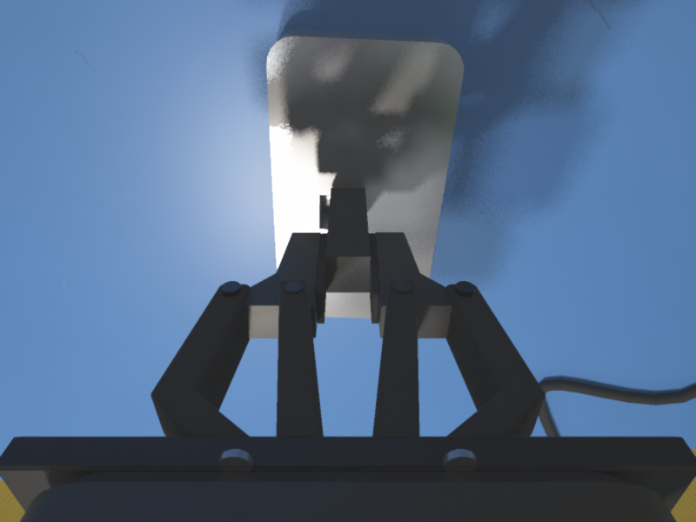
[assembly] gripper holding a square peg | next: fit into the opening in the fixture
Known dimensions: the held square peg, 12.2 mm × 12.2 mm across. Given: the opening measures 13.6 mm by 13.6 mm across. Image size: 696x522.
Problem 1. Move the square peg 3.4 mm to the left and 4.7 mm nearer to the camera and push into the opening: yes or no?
No. That move goes the wrong way. Roll the square peg 2 deg clockwise, as seen from its tail end. Shift the square peg 3.4 mm to the left and 4.7 mm further from the camera. Then slide it straight in.
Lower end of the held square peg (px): (347, 203)
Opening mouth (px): (338, 213)
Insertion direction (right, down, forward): [0.00, -0.54, 0.84]
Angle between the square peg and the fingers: 0 deg
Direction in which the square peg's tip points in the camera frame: [0.00, -0.54, 0.84]
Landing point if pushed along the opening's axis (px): (347, 201)
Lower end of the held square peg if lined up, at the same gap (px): (338, 214)
